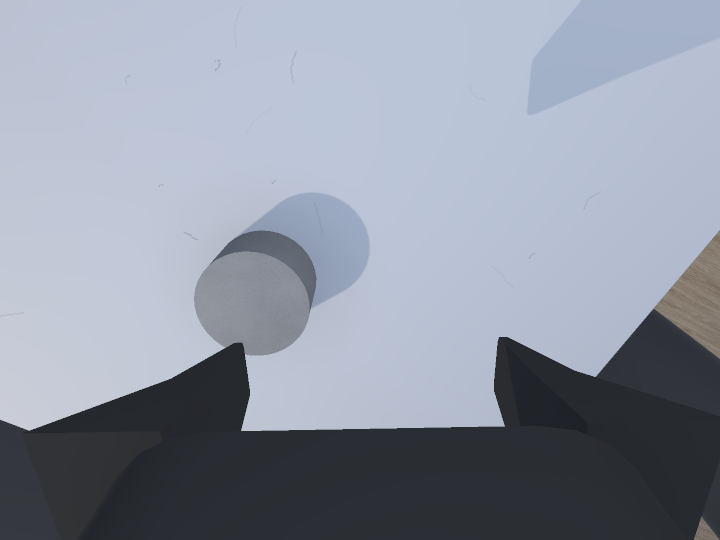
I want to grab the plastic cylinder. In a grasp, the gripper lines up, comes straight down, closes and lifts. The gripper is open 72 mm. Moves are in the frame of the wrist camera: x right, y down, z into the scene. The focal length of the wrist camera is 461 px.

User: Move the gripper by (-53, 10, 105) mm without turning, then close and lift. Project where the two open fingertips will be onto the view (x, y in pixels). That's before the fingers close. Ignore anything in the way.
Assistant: (194, 345) and (333, 342)

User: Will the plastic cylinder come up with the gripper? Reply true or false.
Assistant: false
